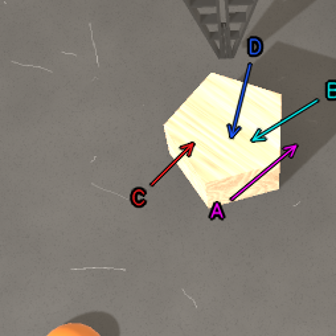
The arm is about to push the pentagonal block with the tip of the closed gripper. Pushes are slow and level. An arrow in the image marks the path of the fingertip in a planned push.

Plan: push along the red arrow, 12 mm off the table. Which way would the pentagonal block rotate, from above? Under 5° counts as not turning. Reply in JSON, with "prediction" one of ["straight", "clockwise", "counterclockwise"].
{"prediction": "clockwise"}
